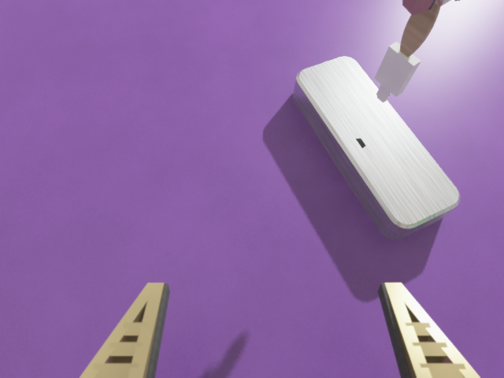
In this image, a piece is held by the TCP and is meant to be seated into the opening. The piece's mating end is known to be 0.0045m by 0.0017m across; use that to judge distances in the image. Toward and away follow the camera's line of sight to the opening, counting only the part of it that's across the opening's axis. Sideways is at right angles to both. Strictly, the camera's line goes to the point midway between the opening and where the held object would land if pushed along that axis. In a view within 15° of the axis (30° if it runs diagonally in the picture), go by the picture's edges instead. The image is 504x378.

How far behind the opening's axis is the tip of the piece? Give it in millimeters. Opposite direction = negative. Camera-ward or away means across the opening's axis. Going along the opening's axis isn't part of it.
0.7
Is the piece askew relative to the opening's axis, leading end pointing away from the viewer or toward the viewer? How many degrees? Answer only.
0°
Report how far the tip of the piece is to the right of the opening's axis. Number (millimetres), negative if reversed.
-1.0
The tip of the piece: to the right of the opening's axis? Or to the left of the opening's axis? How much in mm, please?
left, 1.0 mm
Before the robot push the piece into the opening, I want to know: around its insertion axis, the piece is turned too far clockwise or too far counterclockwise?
Too far counterclockwise
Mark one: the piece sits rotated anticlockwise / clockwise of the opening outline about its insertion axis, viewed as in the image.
anticlockwise
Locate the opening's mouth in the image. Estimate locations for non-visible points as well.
(361, 142)
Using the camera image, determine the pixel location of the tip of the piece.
(380, 99)
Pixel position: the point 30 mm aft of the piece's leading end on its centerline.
(416, 30)
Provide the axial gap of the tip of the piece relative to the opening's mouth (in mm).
25.7 mm
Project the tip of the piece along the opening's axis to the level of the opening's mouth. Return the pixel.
(359, 140)
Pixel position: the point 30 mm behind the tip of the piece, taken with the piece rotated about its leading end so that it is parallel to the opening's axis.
(416, 30)
